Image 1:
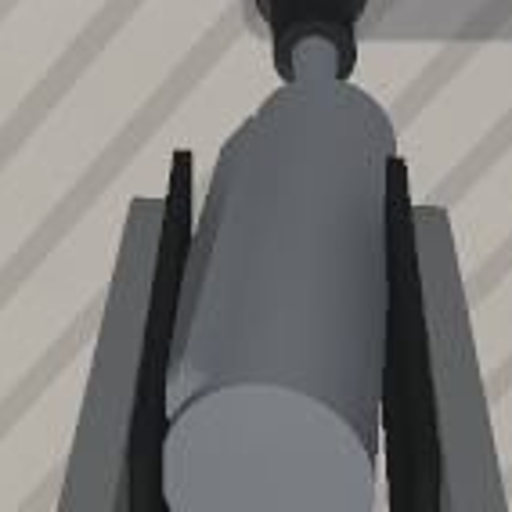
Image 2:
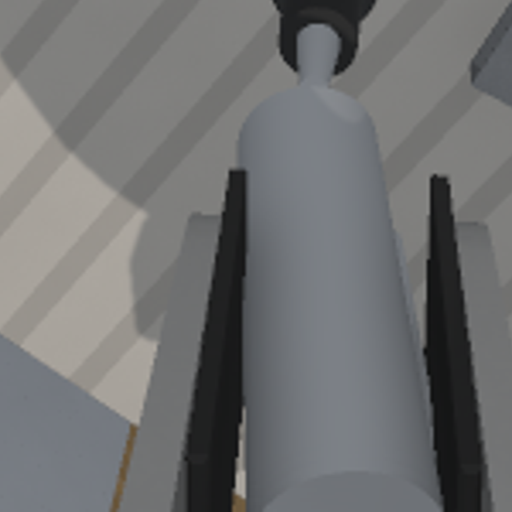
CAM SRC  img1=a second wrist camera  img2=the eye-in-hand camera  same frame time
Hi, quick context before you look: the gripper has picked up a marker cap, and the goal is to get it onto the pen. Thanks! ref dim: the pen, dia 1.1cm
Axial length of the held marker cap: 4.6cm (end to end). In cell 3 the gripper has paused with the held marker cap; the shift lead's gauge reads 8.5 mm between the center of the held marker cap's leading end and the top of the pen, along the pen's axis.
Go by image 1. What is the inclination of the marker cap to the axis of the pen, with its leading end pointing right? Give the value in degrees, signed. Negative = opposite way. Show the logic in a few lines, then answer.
Leading end at (323, 143)
30 mm back along its center line: (291, 333)
If it were straight, that would be at (336, 367)
The difference has a component of 42.6 px left
At about 12.08 px/mm, that's 42.6 / 12.08 = 3.5 mm
Its back end leans asin(3.5 / 30) = 7° that way, so its leading end points right
=> 7

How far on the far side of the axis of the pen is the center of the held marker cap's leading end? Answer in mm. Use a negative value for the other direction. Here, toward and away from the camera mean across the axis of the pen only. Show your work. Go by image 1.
Image 1: leading end at (323, 143), pen at (317, 108)
Image 2: leading end at (307, 142), pen at (313, 88)
Let g be the gap along the axis, d the offset away from image 1's camera, and s the offset to the right in image 1
s ≈ 0.4 mm
In image 1 it looks 3.6 mm out along the axis: 0.56 g + 0.83 d = 3.6
In image 2 it looks 5.8 mm out along the axis: 0.52 g - 0.84 d + 0.12 s = 5.8
Solving: g = 8.6 mm, d = -1.5 mm
=> -1.5

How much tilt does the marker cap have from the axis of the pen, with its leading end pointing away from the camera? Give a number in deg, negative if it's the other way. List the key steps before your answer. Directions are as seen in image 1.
If it were straight, the marker cap would be seen about 36° from end-on
It's seen about 30° from end-on
Its back end leans 36 - 30 = 6° toward the camera, so its leading end points away from the camera
=> 6

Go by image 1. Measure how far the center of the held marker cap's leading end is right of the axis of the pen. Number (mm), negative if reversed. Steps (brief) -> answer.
Leading end at (323, 143), pen at (317, 108)
Gap along the axis ≈ 8.5 mm
Pushed straight on, it lands at (320, 96)
Its miss has a component of 3.5 px right
Scale that way ≈ 9.01 px/mm
Offset = 3.5 / 9.01 = 0.4 mm
=> 0.4
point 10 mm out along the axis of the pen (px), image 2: (309, 138)
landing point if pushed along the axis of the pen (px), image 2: (311, 99)

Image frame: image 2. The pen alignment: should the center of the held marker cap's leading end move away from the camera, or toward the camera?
toward
